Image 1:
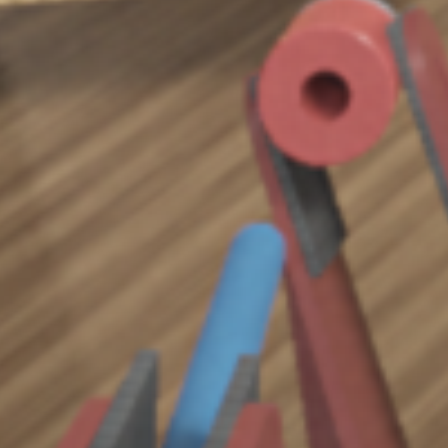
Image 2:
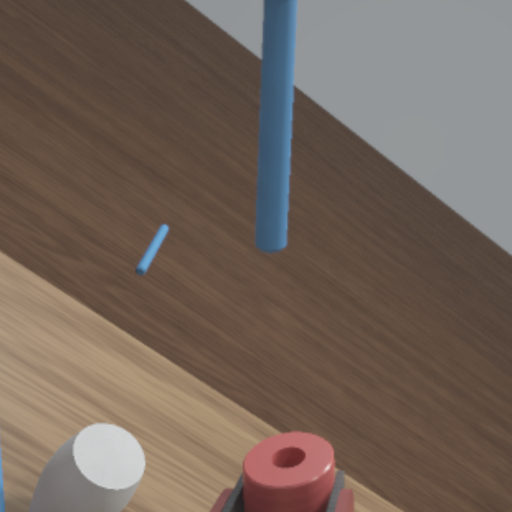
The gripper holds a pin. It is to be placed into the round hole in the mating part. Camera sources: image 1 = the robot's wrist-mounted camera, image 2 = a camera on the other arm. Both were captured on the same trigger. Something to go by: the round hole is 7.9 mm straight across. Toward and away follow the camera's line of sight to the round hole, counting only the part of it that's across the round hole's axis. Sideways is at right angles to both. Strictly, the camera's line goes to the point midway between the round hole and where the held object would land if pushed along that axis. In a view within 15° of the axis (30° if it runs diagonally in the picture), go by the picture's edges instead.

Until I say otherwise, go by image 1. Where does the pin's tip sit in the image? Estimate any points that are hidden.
(258, 248)
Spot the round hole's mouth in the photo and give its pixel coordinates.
(325, 96)
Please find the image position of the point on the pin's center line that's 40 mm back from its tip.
(214, 396)
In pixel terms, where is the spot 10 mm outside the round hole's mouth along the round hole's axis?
(314, 115)
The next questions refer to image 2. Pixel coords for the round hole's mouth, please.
(288, 457)
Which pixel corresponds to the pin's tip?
(270, 249)
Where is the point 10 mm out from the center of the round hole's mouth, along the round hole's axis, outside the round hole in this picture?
(287, 417)
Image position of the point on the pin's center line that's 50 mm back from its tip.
(280, 13)
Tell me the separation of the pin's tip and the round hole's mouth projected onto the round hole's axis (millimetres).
50.9 mm
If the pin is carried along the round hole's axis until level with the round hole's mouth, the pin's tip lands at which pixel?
(278, 466)
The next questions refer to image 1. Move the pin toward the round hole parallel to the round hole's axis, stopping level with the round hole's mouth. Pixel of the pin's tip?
(323, 121)
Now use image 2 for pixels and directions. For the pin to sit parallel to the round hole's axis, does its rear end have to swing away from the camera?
Yes
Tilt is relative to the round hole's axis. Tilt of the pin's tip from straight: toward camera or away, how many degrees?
Away, 2°
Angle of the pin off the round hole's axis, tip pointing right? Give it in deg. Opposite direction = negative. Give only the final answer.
-4
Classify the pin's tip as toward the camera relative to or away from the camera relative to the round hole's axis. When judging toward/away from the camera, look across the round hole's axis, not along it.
Toward
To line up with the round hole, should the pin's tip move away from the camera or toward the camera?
Away
